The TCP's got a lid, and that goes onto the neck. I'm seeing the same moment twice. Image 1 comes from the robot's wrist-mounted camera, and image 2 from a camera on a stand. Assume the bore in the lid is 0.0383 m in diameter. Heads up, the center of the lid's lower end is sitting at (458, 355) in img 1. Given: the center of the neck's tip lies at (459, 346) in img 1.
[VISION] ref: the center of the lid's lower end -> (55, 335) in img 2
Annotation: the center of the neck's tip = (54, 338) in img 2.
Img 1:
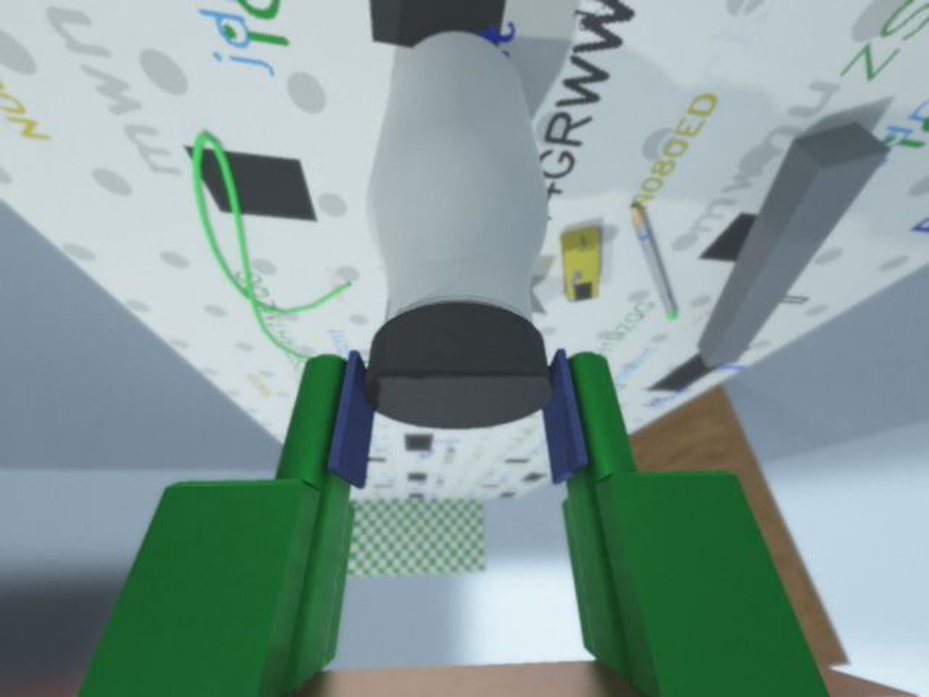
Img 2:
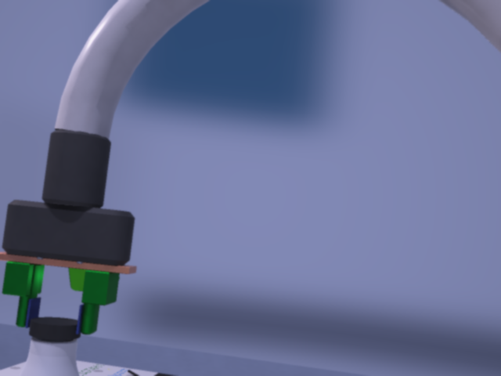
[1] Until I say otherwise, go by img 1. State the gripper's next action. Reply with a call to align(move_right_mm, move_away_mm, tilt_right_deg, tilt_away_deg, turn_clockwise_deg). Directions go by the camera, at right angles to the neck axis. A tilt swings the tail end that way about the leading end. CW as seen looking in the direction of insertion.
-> align(0.2, -0.1, 0, 0, 0)
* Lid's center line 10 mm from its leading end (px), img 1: (458, 393)
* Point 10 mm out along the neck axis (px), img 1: (459, 382)
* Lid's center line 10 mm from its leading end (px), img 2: (56, 323)
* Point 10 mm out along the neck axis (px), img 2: (56, 326)
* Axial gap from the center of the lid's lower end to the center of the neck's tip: 0.0026 m
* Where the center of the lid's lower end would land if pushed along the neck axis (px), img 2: (54, 338)
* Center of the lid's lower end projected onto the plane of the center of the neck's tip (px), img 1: (458, 346)
